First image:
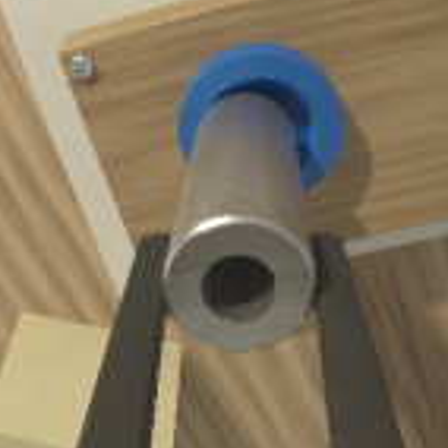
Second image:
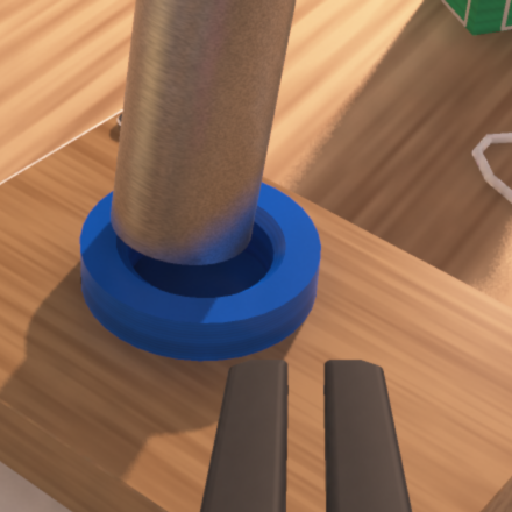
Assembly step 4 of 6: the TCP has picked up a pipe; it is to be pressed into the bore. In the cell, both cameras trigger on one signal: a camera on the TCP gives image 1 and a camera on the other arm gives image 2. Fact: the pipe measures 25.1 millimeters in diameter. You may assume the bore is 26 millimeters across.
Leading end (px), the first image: (245, 141)
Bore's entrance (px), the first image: (261, 132)
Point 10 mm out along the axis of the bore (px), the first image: (262, 149)
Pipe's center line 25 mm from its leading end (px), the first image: (243, 175)
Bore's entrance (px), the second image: (201, 241)
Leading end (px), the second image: (181, 223)
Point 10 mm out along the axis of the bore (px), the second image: (203, 196)
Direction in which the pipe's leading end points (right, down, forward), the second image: [-0.18, 0.78, 0.60]
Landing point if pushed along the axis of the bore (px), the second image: (181, 232)
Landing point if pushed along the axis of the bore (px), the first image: (245, 137)

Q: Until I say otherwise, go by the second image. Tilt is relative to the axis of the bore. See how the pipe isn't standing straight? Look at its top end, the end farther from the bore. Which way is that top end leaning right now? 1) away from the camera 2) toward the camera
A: 1

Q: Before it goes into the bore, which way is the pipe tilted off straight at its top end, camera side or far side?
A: Far side

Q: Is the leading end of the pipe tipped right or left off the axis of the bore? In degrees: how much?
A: 5.9° left

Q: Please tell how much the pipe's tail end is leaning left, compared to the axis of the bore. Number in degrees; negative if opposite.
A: -5.9

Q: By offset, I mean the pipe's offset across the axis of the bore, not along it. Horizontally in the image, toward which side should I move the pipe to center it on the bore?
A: The right.

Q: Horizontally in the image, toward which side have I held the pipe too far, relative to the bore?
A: The left.

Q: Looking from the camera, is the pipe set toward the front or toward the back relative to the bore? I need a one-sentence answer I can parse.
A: It is set toward the back.

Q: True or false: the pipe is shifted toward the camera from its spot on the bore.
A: False
